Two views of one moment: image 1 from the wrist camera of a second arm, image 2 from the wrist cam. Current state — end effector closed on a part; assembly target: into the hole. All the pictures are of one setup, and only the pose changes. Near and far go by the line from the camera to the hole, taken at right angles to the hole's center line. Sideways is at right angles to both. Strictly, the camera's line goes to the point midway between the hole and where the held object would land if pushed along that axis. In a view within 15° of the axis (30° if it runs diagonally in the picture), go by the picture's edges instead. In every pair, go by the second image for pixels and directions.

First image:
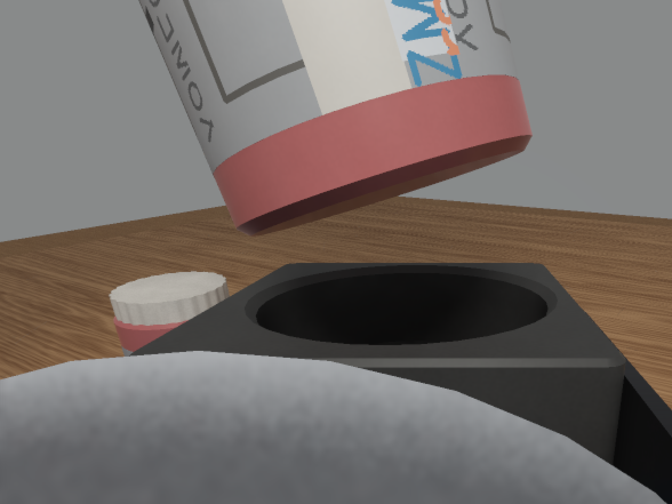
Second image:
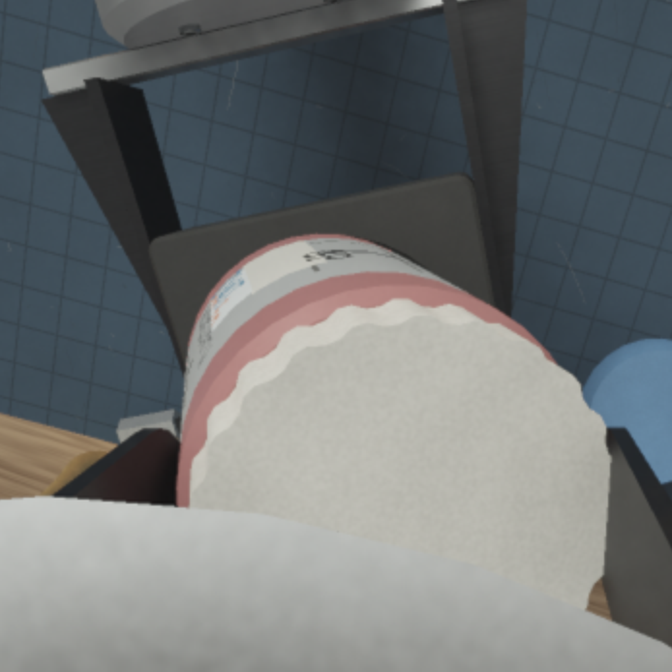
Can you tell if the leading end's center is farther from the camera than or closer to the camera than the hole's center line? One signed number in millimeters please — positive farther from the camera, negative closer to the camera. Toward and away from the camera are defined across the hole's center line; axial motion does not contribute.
-6.7
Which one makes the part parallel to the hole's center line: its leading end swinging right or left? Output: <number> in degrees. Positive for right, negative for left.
14
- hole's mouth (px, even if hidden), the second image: [342, 378]
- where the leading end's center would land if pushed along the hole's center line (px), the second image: [342, 348]

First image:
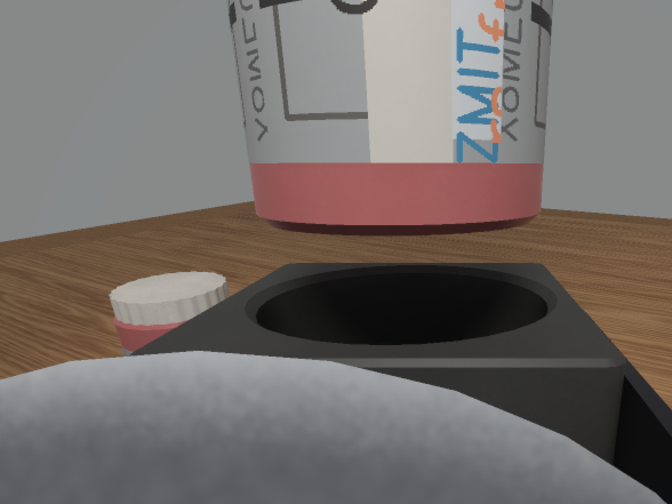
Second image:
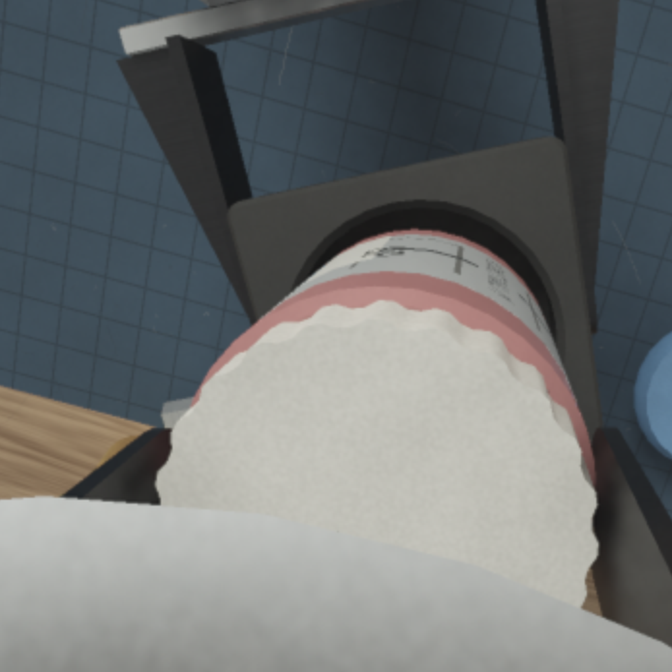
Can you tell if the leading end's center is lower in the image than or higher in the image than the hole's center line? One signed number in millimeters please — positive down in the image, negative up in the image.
0.0
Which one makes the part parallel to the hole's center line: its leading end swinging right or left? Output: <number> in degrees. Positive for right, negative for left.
0
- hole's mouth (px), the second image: [423, 349]
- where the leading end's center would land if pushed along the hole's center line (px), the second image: [423, 349]

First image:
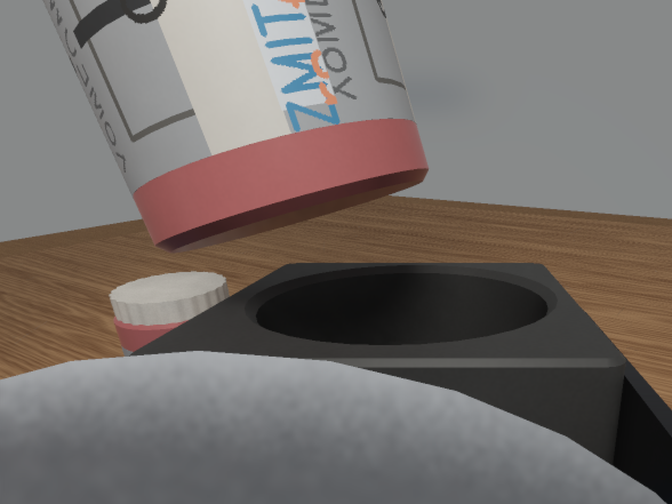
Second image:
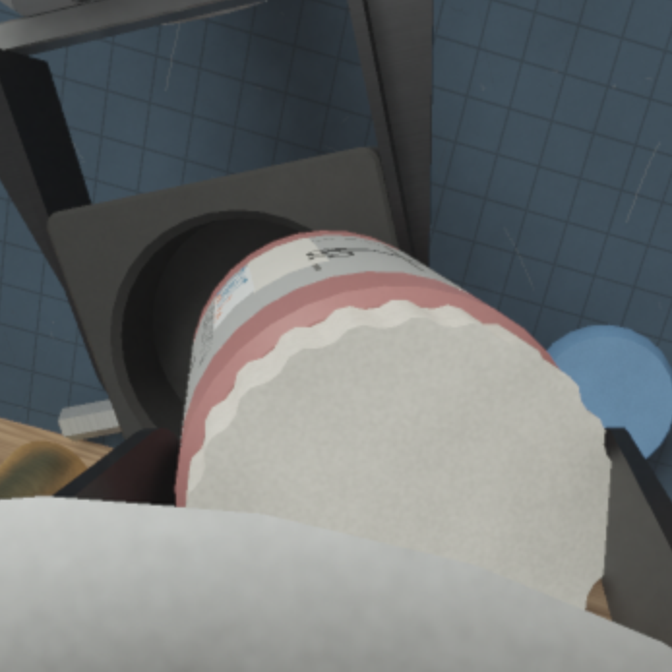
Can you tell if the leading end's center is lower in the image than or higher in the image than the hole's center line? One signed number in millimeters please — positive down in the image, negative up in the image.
-2.2
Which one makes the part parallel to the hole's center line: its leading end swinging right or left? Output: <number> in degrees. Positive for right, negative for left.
16
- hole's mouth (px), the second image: [252, 359]
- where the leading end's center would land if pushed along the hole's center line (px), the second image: [343, 350]

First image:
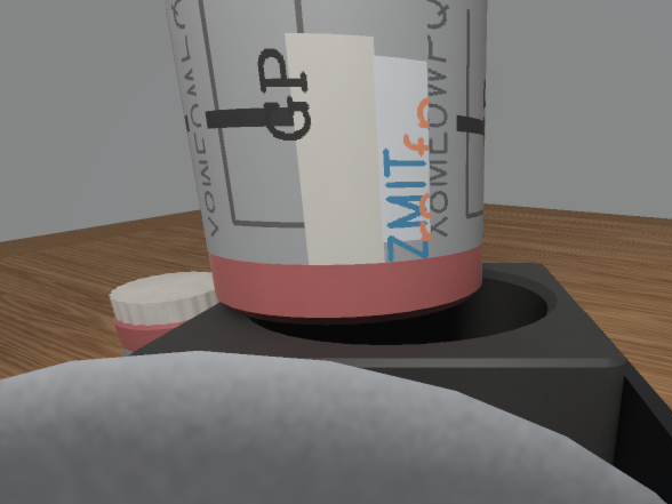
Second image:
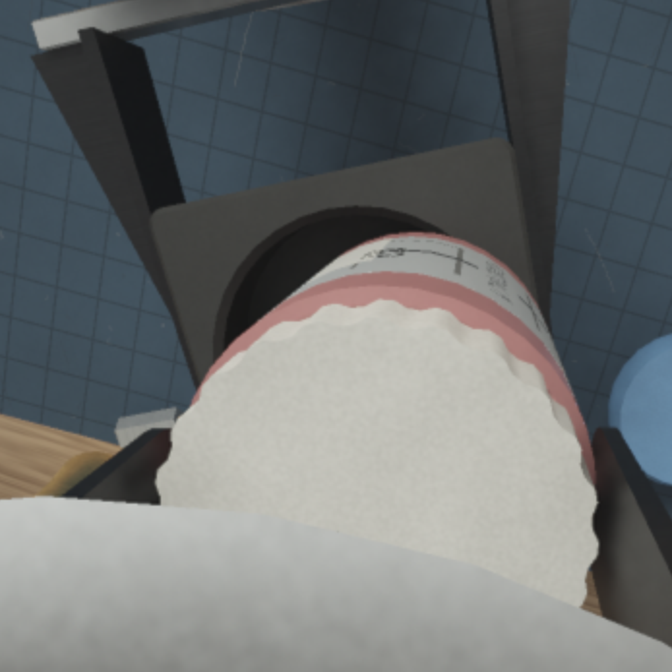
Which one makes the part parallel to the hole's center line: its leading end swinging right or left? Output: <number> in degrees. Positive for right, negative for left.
0
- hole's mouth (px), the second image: [365, 366]
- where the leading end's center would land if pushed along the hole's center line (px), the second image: [419, 368]
